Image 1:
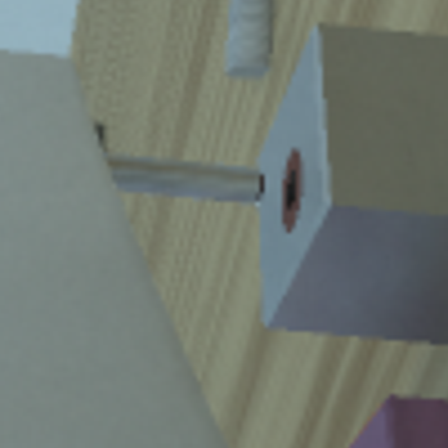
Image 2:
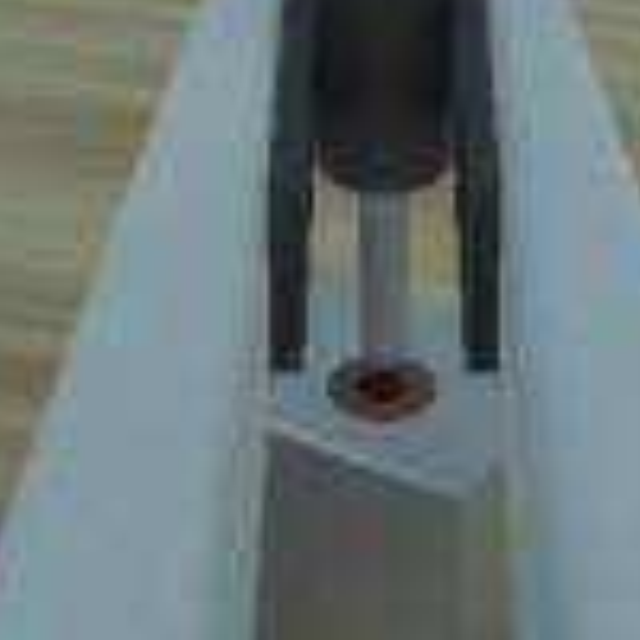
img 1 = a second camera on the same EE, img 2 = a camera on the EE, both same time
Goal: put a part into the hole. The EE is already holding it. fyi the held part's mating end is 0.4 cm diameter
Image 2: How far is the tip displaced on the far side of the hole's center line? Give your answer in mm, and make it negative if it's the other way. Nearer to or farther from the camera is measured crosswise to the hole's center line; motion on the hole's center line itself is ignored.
0
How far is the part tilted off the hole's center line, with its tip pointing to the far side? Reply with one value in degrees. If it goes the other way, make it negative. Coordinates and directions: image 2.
0
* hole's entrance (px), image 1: (291, 190)
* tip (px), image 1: (261, 186)
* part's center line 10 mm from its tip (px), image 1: (171, 177)
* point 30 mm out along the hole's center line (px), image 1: (20, 164)
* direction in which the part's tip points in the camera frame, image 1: [0.99, 0.10, 0.03]
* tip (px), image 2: (383, 352)
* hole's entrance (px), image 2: (382, 387)
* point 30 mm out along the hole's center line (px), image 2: (382, 64)
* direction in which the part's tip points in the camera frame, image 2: [0.00, 0.91, 0.41]
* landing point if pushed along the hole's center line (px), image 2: (383, 387)
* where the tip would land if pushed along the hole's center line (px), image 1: (292, 189)
